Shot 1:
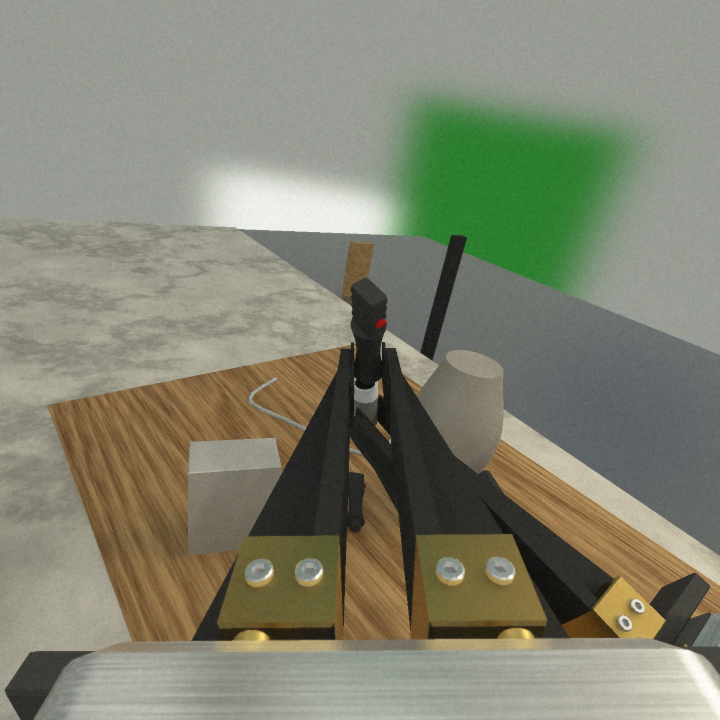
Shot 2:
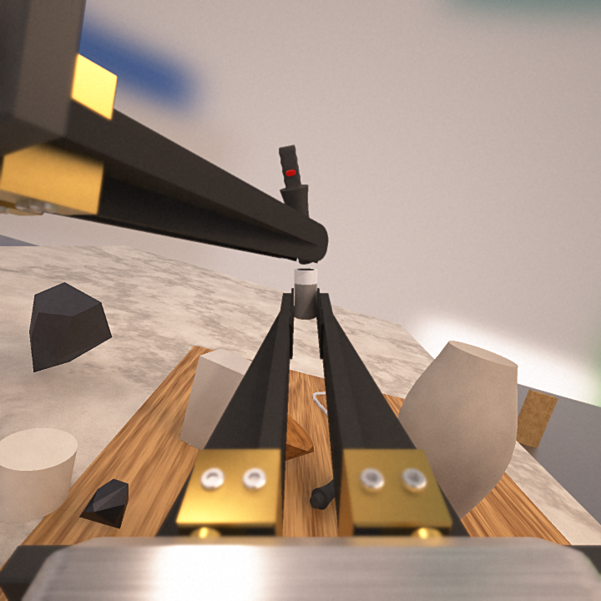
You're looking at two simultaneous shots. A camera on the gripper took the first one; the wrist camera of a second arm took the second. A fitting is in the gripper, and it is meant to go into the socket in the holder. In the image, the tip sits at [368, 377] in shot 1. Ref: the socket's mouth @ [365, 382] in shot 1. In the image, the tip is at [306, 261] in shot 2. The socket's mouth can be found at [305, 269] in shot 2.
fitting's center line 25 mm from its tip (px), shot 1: [368, 341]
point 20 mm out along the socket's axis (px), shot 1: [365, 345]
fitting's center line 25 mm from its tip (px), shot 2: [297, 209]
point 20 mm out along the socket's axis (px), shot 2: [306, 227]
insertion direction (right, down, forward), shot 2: [-0.01, 0.98, 0.21]
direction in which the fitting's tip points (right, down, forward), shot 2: [0.17, 0.89, 0.42]
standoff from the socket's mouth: 4 mm
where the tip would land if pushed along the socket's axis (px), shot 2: [306, 269]
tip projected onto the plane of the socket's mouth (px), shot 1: [368, 384]
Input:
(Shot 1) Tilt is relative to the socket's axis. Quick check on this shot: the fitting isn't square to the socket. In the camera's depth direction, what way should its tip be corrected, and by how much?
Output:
Toward the camera, 17°
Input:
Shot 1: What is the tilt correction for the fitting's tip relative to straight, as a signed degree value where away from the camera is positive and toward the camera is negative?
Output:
-17°
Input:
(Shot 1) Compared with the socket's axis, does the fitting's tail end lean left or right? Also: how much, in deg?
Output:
0°
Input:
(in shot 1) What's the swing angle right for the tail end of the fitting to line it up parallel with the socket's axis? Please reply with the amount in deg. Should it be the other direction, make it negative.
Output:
0
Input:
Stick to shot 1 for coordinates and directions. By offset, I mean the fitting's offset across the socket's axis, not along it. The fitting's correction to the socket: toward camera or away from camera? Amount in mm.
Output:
Away from camera, 1 mm.
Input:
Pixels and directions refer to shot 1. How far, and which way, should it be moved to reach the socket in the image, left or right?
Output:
1 mm left
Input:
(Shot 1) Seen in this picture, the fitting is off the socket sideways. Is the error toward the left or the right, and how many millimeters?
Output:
Toward the right, 1 mm
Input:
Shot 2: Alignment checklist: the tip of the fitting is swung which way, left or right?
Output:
right
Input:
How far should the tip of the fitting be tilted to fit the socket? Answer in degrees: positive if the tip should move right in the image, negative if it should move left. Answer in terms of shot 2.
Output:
-10°
